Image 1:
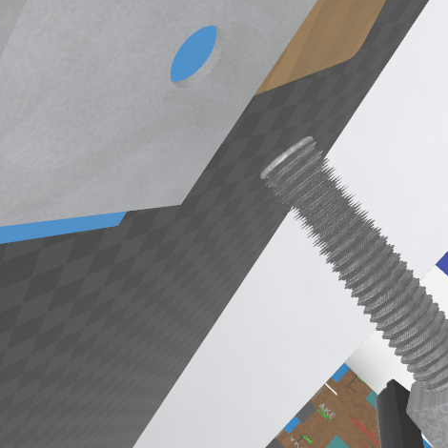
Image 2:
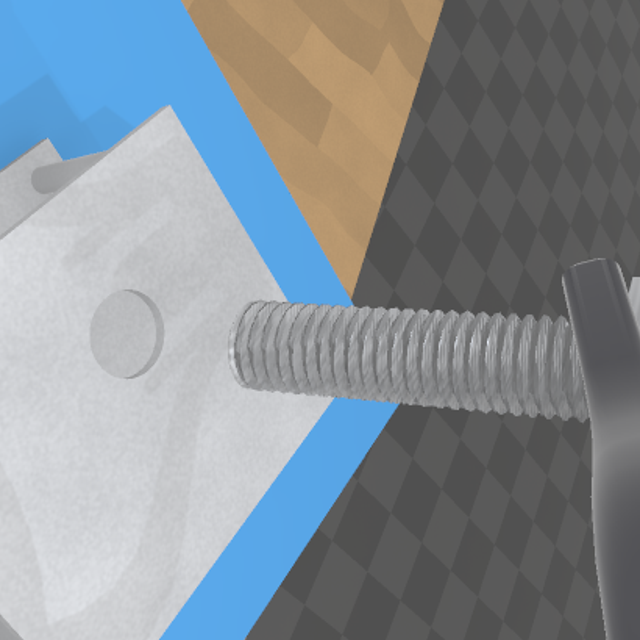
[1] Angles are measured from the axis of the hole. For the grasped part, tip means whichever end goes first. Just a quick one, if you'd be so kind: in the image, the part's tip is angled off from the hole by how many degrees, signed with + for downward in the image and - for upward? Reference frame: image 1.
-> -11°
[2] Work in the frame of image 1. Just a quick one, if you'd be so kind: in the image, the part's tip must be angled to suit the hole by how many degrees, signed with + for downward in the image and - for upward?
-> +11°
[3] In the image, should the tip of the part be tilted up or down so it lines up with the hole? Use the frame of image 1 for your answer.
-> down
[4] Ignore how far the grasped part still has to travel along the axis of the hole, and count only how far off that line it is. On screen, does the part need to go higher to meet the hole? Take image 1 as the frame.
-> Yes
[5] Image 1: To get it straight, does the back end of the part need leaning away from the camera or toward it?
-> Toward the camera
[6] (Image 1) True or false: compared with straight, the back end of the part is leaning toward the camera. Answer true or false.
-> false
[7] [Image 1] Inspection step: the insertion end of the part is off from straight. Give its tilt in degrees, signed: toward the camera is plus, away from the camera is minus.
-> 12°
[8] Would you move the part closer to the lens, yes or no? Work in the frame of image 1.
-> Yes
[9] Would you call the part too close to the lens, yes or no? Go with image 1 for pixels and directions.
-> No
